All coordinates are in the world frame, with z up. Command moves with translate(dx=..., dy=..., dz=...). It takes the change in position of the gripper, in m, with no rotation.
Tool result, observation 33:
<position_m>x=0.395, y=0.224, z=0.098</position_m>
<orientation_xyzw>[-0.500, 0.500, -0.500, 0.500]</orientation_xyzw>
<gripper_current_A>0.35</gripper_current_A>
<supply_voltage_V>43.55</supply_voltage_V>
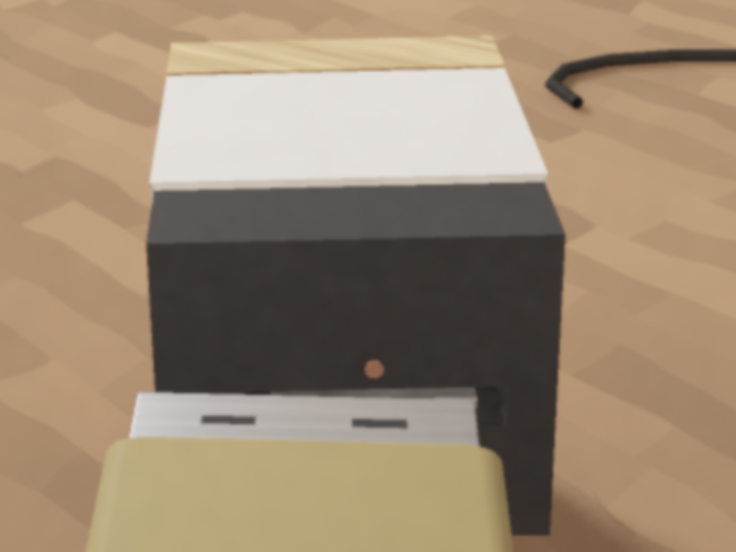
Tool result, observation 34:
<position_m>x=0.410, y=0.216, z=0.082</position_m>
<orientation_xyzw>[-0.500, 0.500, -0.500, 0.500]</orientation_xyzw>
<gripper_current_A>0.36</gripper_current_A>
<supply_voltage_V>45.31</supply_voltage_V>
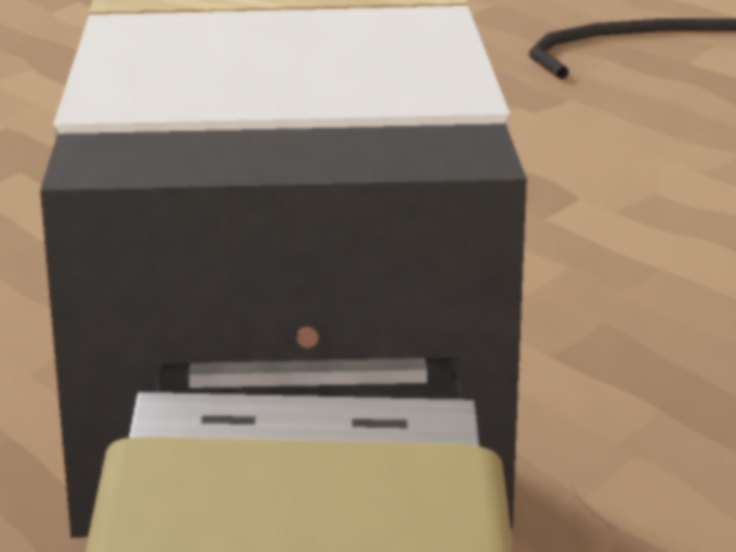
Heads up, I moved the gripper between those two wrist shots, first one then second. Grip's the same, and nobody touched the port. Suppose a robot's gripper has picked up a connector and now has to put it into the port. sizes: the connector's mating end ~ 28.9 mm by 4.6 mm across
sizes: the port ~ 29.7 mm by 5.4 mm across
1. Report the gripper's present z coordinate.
0.082 m

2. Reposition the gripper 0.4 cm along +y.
translate(dx=0.000, dy=0.004, dz=0.000)
